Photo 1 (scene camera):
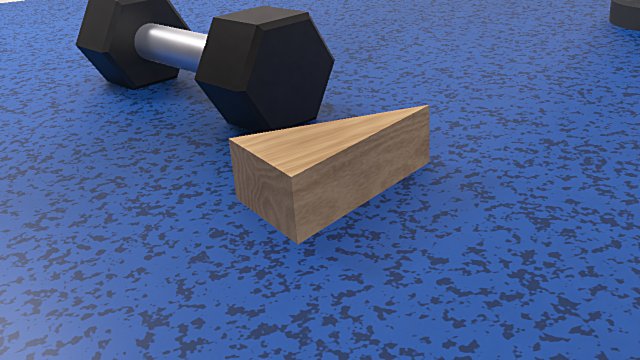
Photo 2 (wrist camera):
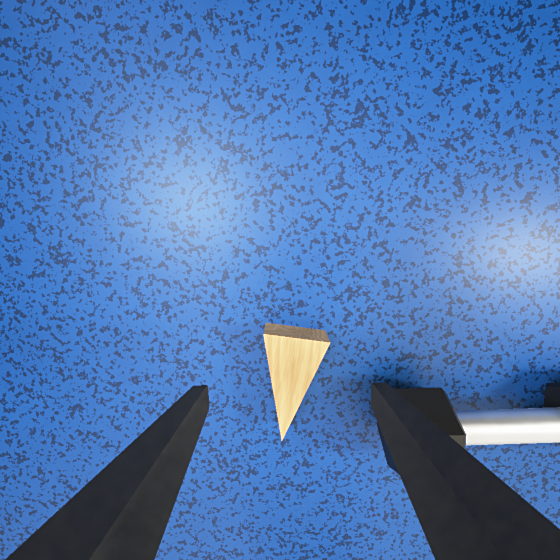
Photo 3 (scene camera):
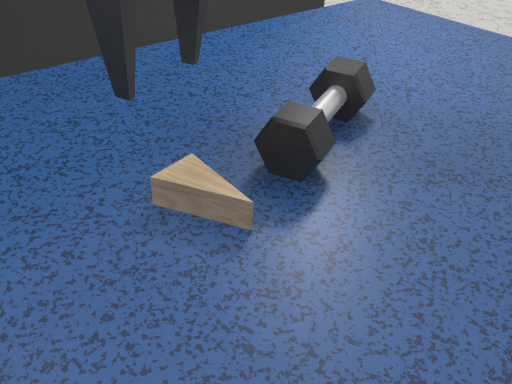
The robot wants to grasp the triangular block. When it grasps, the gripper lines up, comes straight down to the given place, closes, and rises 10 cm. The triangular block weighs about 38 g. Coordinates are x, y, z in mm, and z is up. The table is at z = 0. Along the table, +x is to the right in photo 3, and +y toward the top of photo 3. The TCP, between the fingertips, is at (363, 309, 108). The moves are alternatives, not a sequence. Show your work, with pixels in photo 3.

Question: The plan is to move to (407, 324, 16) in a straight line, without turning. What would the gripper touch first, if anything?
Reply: Path of the gripper's tip: (159, 79) to (218, 172)
Height above the table: 108 mm to 16 mm
After 90 mm, a finger hits the triangular block at (178, 183).
Answer: The triangular block

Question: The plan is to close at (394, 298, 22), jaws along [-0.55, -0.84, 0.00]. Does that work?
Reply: Open fingertips: (170, 202) and (227, 162)
Their height above the table: 22 mm
Way in: clear.
The fingers overlap it by 6 mm from their tips.
Width at the pads: 37 mm
Once gripped, the pads press on it about 15° from head-on.
Weight: about 38 g
Center of mass: (197, 190), 1 mm horizontally from the middle of where it's gripped
The pads can hold that.
Answer: Yes.

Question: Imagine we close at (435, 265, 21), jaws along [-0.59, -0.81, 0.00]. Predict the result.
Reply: Open fingertips: (217, 230) and (275, 186)
Their height above the table: 21 mm
Way in: clear.
The fingers overlap it by 7 mm from their tips.
Width at the pads: 6 mm
Once gripped, the pads press on it about 15° from head-on.
Weight: about 38 g
Center of mass: (197, 190), 53 mm horizontally from the middle of where it's gripped
The pads can hold that.
Answer: It's held firmly, and lifts cleanly.

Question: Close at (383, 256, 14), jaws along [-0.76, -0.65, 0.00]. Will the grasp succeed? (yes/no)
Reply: Open fingertips: (138, 237) and (220, 201)
Their height above the table: 14 mm
Way in: a finger hits the triangular block at (229, 188).
Answer: no

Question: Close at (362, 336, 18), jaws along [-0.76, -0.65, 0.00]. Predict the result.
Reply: Open fingertips: (130, 175) and (202, 149)
Their height above the table: 18 mm
Way in: clear.
Between the pads: nothing. They close 8 mm to the side of it.
Answer: The fingers miss it, and close on air.

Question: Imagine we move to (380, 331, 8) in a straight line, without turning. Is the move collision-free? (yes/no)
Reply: Path of the gripper's tip: (159, 79) to (188, 173)
Height above the table: 108 mm to 8 mm
After 84 mm, a finger hits the triangular block at (151, 177).
Answer: no

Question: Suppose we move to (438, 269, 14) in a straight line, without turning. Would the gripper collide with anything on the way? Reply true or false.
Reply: Path of the gripper's tip: (159, 79) to (252, 212)
Height above the table: 108 mm to 14 mm
Nothing is in the way.
Answer: false

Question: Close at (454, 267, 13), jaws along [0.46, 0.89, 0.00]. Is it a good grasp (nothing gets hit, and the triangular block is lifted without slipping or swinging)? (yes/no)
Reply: Open fingertips: (248, 241) and (290, 191)
Their height above the table: 13 mm
Way in: clear.
Between the pads: nothing. They close 5 mm to the side of it.
Answer: no
